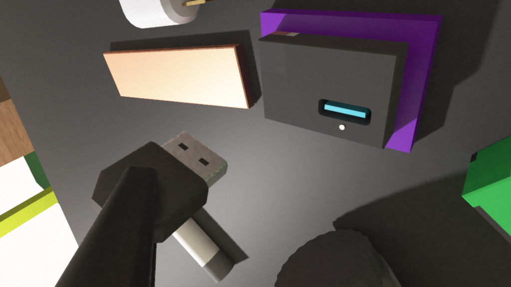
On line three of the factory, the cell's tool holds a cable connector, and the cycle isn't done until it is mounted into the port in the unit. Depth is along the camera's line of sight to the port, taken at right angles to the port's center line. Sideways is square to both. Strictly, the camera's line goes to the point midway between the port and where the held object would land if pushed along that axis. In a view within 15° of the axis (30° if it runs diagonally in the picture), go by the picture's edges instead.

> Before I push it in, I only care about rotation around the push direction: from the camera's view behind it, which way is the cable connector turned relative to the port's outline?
Clockwise

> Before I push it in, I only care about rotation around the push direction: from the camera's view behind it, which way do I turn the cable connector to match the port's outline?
Counterclockwise

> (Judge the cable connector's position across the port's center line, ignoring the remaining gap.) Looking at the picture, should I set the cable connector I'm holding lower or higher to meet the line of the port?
lower

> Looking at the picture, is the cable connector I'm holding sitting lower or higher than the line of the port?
higher

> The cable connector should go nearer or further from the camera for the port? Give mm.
Nearer, 19.1 mm.

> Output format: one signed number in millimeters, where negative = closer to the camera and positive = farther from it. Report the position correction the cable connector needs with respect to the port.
-19.1

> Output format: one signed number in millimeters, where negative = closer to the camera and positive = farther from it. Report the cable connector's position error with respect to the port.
19.1
